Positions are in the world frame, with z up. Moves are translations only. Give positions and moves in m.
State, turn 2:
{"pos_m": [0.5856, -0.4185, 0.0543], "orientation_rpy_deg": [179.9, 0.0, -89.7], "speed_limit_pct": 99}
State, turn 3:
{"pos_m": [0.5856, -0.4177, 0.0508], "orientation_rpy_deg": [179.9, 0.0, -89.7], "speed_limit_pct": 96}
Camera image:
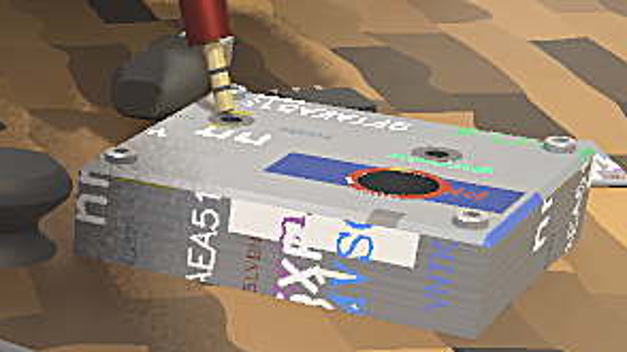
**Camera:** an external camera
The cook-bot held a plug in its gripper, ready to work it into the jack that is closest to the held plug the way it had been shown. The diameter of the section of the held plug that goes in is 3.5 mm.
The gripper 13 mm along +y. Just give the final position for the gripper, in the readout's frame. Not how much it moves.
[0.5856, -0.4047, 0.0508]
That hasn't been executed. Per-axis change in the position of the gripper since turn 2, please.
[0.0000, 0.0008, -0.0035]
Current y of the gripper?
-0.4177
